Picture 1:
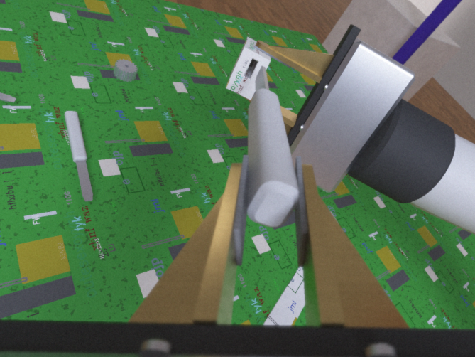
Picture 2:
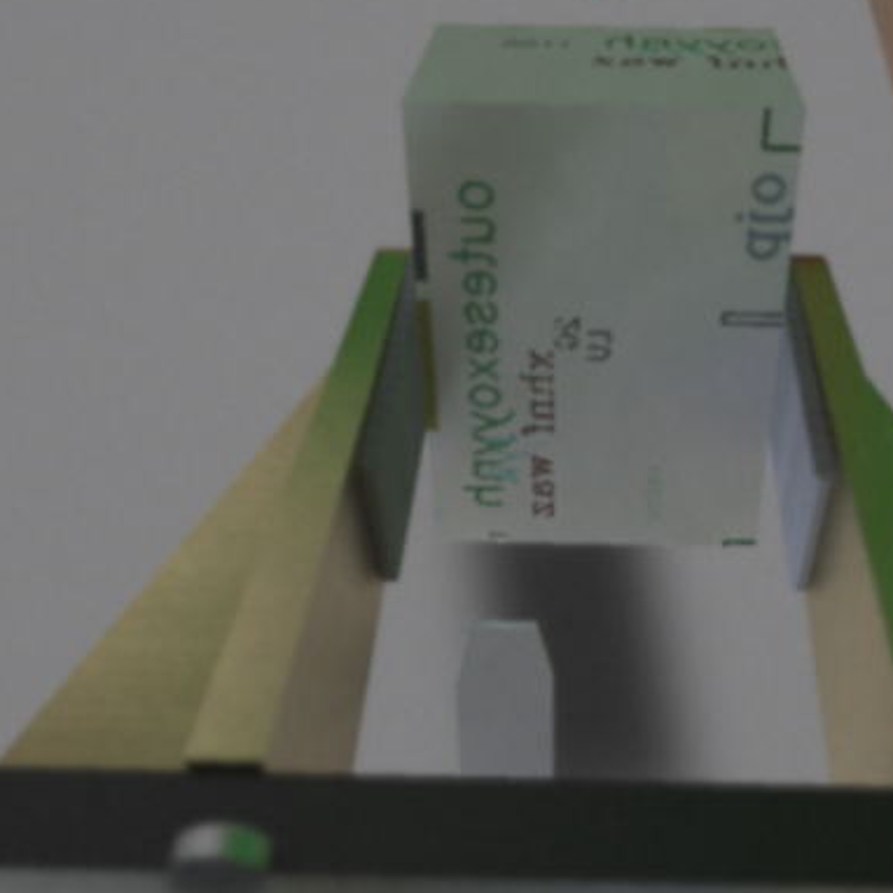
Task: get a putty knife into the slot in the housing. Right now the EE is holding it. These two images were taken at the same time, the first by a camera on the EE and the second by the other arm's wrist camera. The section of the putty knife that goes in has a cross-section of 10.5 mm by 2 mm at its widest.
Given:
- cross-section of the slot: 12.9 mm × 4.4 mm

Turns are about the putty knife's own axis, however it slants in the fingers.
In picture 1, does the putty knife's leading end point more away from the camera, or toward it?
Away
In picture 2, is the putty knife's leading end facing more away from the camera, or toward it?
Toward
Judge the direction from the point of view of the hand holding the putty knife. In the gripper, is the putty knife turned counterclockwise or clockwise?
Clockwise
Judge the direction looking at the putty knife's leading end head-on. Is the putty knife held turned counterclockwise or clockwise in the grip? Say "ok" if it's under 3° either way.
Counterclockwise
